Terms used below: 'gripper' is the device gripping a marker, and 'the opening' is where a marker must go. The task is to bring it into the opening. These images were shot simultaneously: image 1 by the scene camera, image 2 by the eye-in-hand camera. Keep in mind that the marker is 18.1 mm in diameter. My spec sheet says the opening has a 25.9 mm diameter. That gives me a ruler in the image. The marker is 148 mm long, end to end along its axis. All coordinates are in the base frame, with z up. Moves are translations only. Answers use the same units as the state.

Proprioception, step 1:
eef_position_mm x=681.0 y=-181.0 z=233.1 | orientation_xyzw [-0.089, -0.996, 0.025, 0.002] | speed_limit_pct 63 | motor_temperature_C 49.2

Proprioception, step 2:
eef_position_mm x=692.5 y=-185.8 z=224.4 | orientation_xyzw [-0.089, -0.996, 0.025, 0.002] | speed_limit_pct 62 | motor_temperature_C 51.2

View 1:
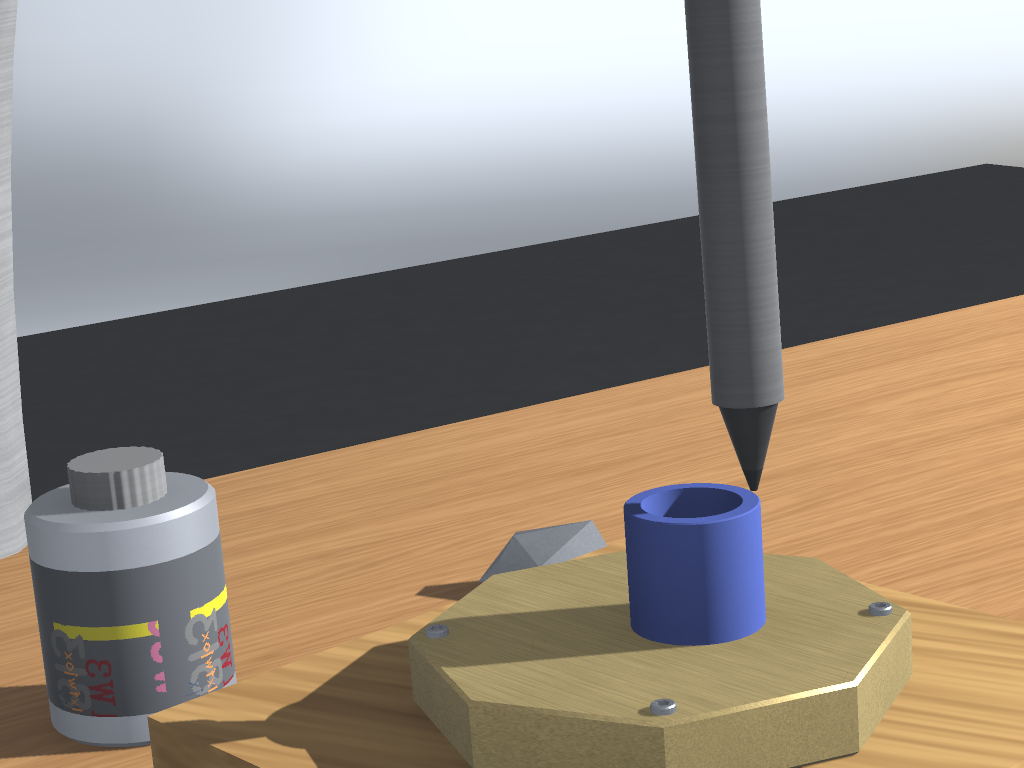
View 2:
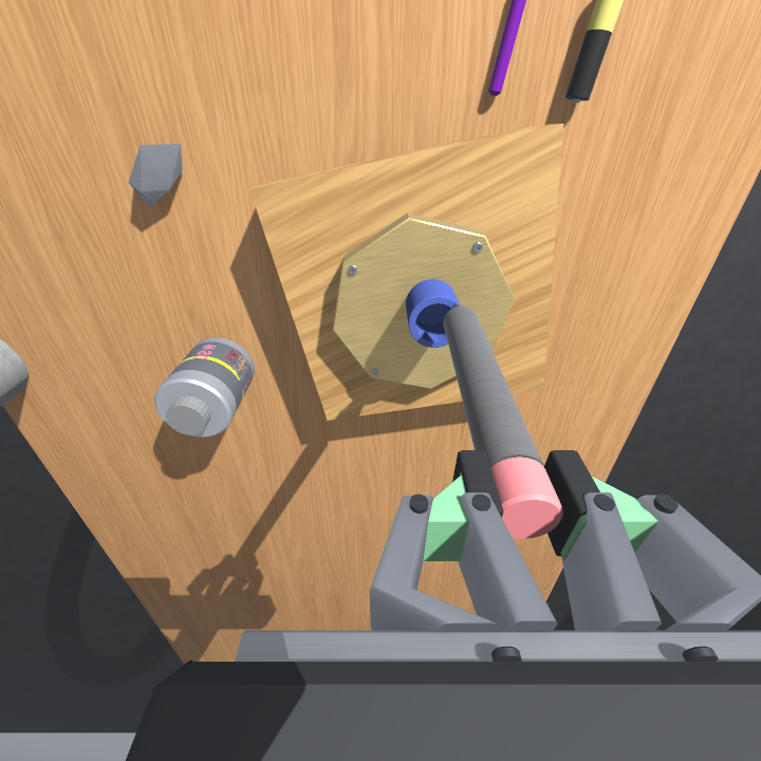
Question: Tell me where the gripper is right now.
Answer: x=692.5 y=-185.8 z=224.4
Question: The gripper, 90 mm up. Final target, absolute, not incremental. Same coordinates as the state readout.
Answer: x=692.5 y=-185.8 z=314.4
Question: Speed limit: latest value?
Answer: 62%
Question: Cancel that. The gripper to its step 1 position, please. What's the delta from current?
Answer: x=-11.5 y=4.8 z=8.7
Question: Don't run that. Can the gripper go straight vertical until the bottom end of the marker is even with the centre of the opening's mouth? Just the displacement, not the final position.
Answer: x=0.0 y=0.0 z=-2.4
